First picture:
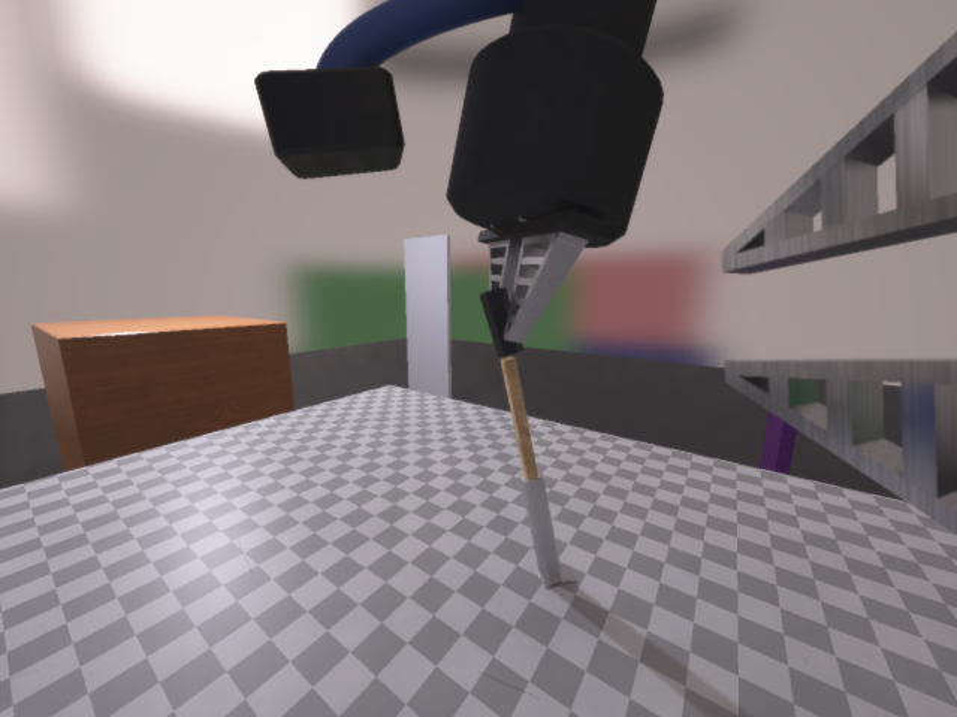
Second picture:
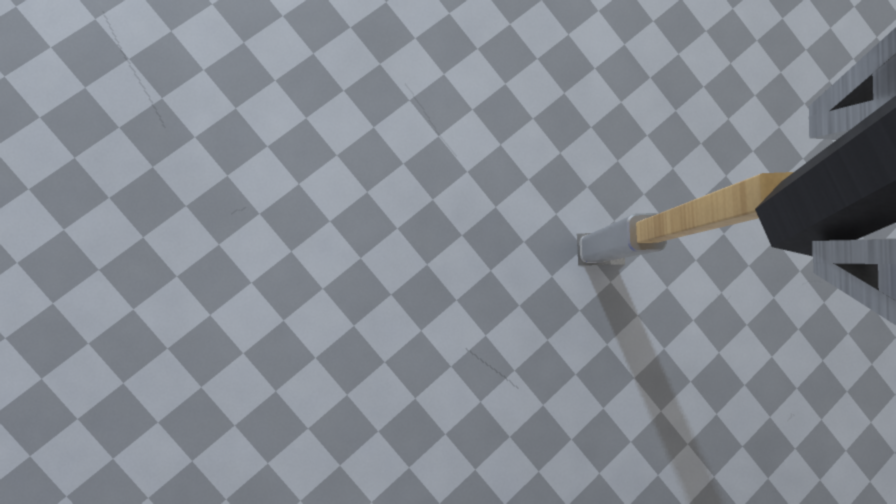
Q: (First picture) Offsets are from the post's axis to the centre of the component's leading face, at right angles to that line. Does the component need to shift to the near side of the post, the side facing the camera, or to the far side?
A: far

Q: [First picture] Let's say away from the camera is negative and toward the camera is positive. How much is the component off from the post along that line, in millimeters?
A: +4.8 mm

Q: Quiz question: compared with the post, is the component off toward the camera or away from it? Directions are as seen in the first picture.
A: Toward it

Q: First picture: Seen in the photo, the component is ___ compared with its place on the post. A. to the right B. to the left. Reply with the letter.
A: A

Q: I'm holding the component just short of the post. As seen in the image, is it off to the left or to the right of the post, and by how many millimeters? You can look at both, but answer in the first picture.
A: To the right, 2.1 mm

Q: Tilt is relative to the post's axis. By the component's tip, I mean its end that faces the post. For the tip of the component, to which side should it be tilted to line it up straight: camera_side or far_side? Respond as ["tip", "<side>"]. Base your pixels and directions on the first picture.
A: ["tip", "far_side"]

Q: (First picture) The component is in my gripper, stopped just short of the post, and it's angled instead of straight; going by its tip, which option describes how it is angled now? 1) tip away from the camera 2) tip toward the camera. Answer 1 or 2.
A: 2

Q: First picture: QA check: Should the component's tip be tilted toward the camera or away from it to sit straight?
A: The tip should be tilted 10° away from the camera.

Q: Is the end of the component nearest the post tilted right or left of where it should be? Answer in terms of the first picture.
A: right

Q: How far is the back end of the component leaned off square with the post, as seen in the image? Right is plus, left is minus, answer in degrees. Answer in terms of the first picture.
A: -6°

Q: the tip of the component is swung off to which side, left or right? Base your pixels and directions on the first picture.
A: right
